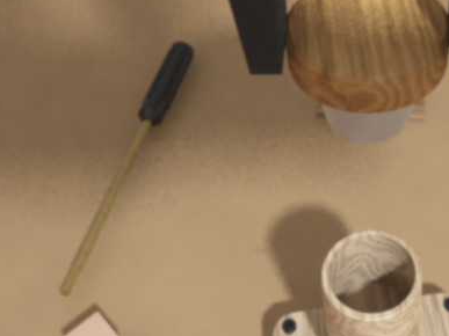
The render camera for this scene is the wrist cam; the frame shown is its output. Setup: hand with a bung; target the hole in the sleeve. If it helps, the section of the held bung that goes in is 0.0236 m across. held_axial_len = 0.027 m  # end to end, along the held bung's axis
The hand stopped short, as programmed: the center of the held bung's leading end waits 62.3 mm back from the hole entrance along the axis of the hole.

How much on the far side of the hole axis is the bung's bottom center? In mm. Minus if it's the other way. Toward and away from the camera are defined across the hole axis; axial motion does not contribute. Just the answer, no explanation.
1.3
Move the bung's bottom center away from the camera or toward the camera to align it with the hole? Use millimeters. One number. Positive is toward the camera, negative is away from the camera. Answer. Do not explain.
1.3
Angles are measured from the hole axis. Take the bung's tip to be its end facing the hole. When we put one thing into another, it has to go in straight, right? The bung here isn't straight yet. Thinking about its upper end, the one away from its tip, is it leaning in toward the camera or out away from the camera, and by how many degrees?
In toward the camera, 2 degrees.
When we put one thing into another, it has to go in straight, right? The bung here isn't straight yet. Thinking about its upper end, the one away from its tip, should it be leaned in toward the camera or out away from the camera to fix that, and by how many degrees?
Out away from the camera, 2 degrees.
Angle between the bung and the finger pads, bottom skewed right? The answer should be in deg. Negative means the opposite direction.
0
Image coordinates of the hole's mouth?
(371, 272)
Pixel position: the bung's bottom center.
(367, 111)
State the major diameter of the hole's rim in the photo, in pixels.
88 px
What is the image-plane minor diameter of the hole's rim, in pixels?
78 px
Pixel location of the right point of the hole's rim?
(415, 271)
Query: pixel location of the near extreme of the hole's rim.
(372, 313)
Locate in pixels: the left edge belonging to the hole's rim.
(327, 273)
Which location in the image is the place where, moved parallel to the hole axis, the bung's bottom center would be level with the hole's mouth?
(371, 268)
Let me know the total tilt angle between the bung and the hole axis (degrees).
2°
